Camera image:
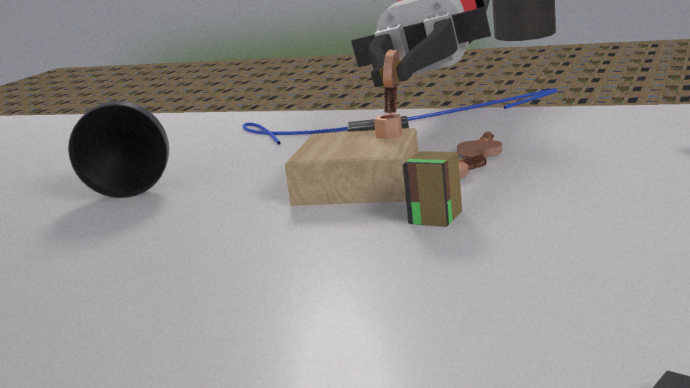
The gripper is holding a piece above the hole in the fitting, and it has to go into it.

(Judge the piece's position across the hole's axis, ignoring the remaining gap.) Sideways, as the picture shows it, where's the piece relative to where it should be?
Too far right
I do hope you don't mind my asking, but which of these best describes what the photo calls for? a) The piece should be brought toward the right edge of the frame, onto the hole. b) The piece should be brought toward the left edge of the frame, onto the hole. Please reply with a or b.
b
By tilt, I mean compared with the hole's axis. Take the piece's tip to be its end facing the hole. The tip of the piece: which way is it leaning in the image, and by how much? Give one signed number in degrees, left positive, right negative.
7°
